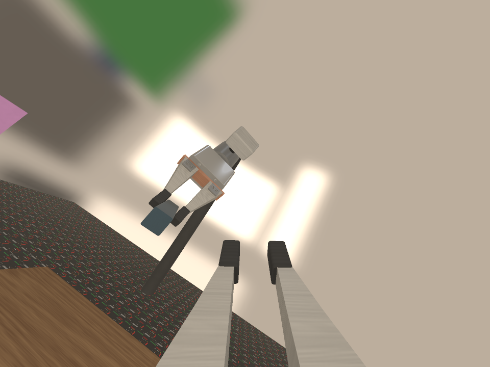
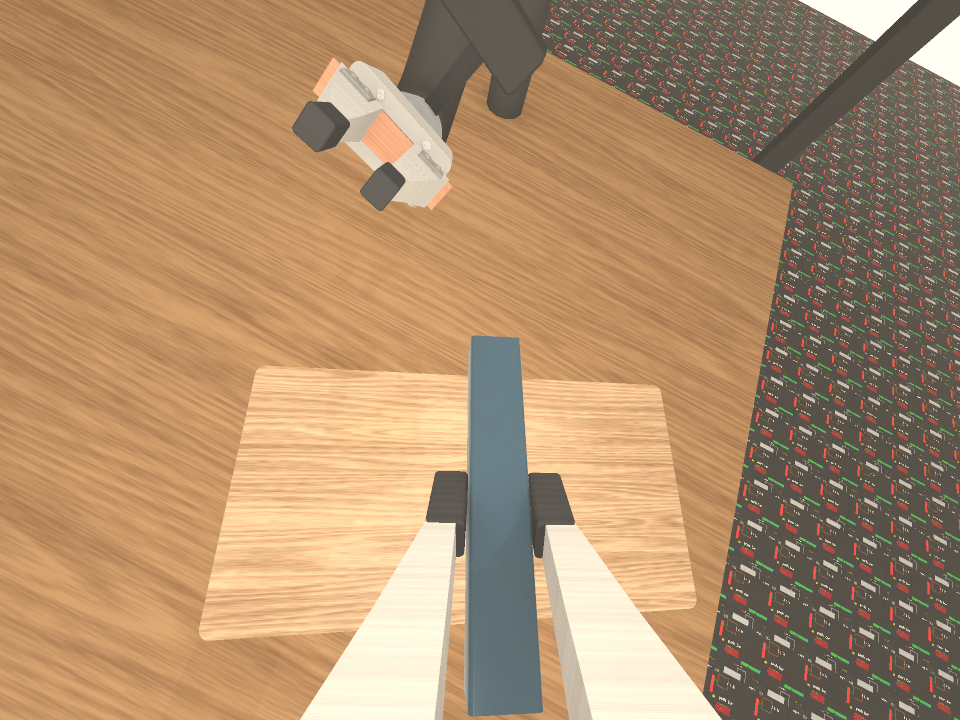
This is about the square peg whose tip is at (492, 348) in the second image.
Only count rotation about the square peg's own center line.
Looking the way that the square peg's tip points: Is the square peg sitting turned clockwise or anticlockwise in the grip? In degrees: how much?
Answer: 5° clockwise
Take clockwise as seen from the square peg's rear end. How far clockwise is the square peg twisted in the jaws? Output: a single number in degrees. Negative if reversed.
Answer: 5
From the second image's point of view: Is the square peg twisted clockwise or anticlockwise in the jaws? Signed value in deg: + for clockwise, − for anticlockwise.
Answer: 5
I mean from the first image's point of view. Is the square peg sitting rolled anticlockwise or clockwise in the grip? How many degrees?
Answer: 5° anticlockwise
